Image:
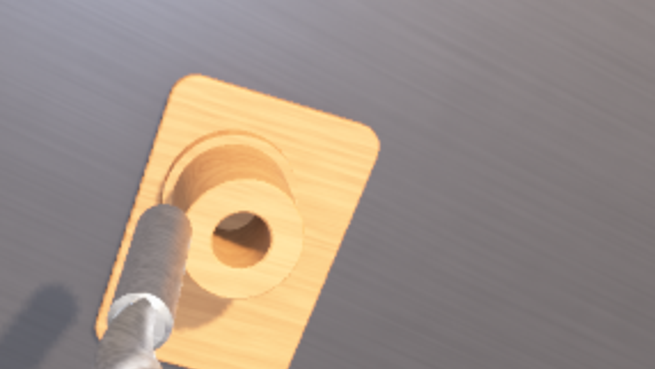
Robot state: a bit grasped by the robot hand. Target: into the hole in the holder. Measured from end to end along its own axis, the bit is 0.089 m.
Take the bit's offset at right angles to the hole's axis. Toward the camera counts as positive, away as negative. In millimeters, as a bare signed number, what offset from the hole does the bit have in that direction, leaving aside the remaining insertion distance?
15
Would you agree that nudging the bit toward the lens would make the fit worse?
Yes
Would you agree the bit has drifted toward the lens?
Yes
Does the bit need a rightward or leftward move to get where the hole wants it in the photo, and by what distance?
Rightward, 14 mm
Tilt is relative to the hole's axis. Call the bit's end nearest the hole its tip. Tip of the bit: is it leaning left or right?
Right.
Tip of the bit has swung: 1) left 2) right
2
